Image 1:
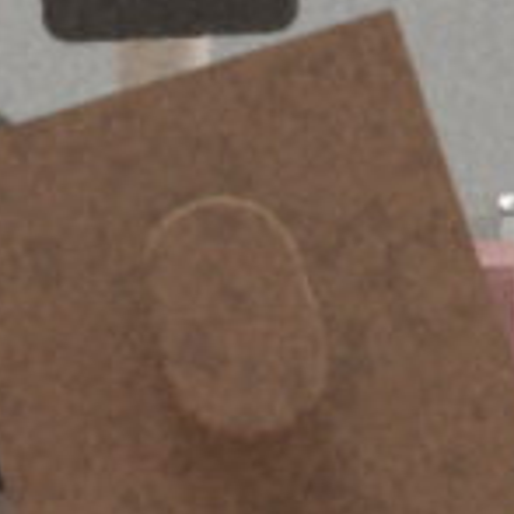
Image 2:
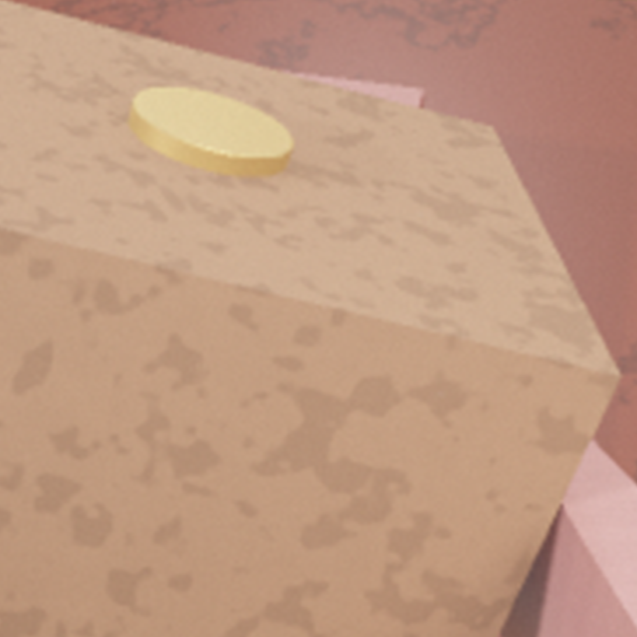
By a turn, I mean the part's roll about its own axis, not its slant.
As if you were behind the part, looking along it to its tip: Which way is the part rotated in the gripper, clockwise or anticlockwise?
clockwise
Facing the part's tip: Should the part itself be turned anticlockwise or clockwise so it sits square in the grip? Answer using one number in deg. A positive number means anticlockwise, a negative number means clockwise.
-16.1
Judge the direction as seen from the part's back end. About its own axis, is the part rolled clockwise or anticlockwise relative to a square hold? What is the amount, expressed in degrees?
16.1° clockwise
